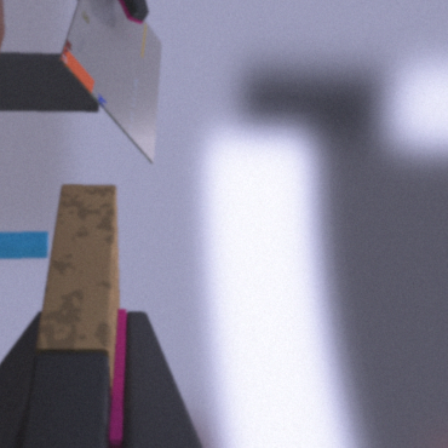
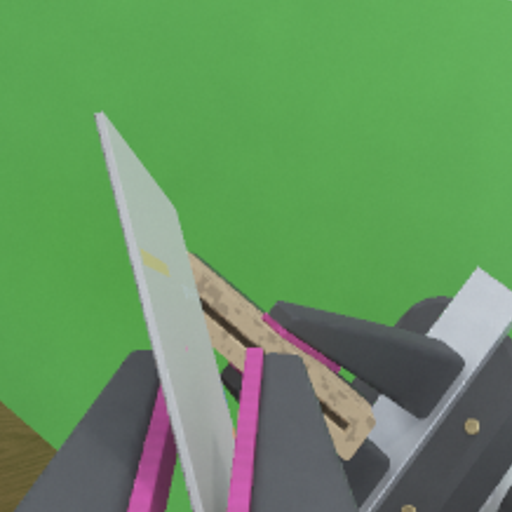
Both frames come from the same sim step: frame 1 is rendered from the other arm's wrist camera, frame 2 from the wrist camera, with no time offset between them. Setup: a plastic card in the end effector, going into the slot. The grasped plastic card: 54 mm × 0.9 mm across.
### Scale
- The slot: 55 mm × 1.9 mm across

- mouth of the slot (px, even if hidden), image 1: (96, 278)
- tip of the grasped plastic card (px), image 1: (109, 115)
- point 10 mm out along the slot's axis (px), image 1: (98, 245)
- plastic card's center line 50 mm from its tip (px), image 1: (123, 40)
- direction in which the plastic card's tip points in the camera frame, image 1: [-0.08, 0.68, -0.73]
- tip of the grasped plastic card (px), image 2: (213, 362)
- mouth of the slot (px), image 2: (255, 351)
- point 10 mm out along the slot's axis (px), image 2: (252, 354)
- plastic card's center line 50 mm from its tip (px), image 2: (195, 377)
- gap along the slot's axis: 69.9 mm
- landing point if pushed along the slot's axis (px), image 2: (245, 340)
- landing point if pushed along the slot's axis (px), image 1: (98, 286)
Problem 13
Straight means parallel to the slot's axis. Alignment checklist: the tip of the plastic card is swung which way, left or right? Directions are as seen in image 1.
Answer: left
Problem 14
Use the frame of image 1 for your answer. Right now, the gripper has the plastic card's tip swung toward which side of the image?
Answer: Left
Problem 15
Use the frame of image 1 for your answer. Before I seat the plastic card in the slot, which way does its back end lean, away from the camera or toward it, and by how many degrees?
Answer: Toward the camera, by 2 degrees.
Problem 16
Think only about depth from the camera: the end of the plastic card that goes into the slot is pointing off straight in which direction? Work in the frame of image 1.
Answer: Away from the camera
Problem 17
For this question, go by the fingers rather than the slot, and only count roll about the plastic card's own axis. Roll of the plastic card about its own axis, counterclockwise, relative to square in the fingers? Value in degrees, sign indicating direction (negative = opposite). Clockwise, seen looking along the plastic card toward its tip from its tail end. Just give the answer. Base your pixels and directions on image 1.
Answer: +18
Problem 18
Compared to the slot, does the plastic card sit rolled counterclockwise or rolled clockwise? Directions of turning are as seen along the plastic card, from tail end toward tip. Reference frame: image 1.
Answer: clockwise
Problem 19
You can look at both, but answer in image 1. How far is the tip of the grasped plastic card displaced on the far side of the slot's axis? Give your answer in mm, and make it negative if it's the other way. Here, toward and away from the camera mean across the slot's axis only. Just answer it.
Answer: +3.4
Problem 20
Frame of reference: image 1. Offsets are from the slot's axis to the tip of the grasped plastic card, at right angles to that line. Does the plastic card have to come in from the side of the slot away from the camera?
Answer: Yes
